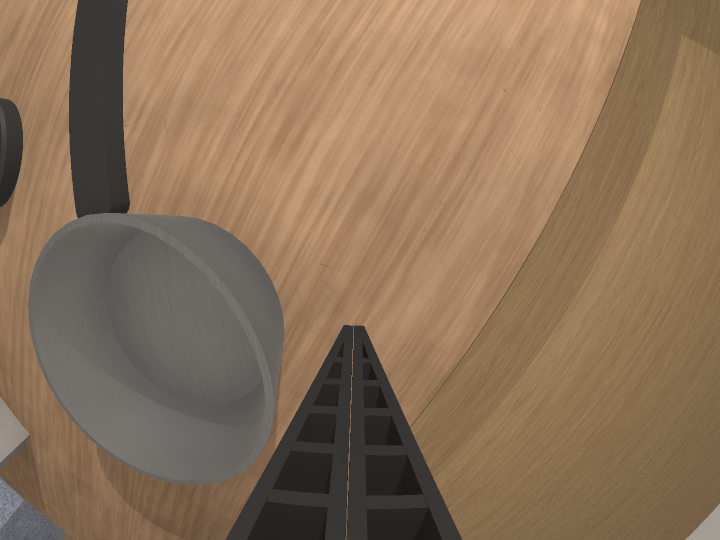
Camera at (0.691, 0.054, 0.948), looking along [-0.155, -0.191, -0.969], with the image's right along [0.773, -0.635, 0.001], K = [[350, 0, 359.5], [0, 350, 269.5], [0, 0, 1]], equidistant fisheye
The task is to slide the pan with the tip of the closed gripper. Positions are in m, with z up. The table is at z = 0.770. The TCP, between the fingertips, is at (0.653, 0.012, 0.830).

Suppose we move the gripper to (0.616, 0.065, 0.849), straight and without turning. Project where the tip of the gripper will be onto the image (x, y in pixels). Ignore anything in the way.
(168, 311)

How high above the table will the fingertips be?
0.079 m

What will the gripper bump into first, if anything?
Nothing

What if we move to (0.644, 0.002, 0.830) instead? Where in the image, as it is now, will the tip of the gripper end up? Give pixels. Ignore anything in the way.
(351, 372)

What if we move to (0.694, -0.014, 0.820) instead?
(471, 315)

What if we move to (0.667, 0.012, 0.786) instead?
(377, 283)

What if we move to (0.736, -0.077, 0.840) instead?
(621, 367)
